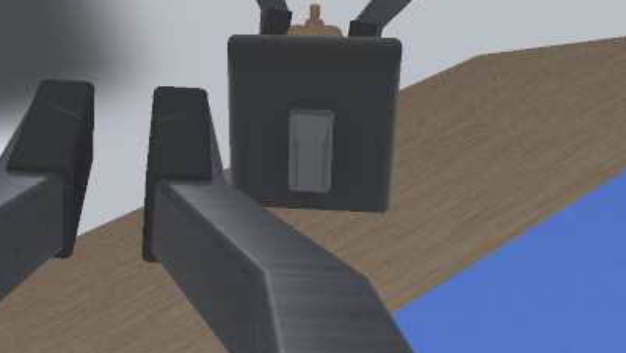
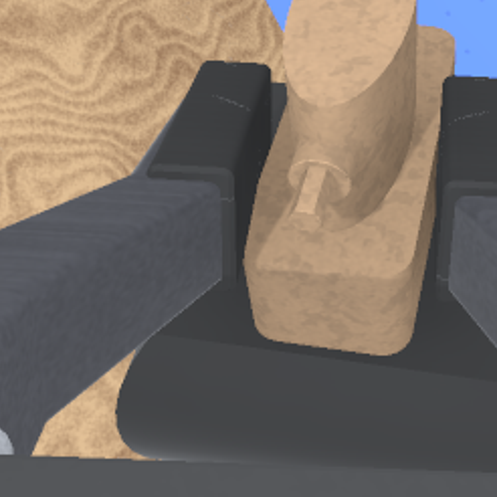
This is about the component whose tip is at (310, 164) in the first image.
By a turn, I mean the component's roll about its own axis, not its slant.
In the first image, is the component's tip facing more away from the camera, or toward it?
toward

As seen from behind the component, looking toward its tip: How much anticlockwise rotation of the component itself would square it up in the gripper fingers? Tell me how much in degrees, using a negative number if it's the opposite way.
+7

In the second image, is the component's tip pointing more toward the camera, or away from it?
away
